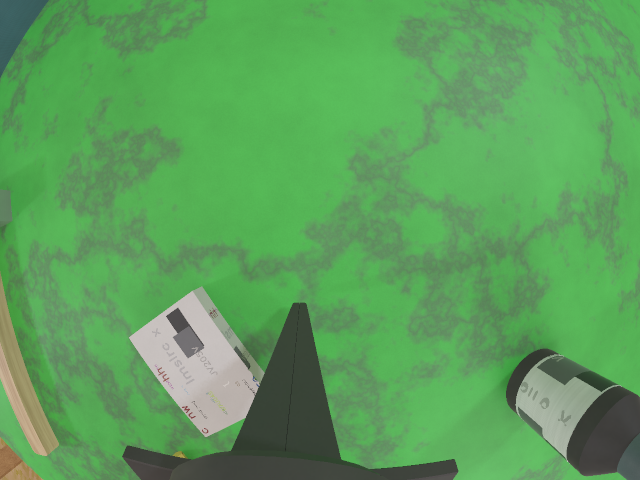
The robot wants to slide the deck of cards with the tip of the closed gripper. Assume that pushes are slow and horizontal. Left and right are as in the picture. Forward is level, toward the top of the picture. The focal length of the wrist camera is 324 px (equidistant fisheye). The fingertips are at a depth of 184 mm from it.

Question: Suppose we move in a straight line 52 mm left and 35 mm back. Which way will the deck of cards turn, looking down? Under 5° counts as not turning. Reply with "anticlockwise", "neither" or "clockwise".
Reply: neither

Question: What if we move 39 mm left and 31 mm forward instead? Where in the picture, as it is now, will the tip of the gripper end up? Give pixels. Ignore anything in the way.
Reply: (233, 251)
